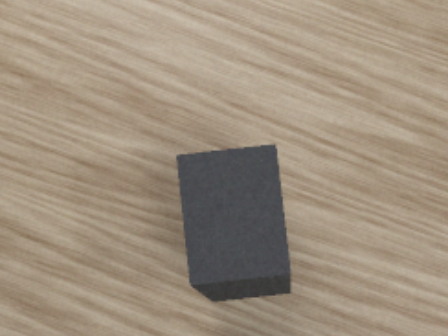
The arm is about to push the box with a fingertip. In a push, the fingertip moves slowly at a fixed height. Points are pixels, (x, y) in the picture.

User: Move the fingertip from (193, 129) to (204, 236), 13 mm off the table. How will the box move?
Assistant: It slides, and turns counterclockwise by about 25° (seen from above).
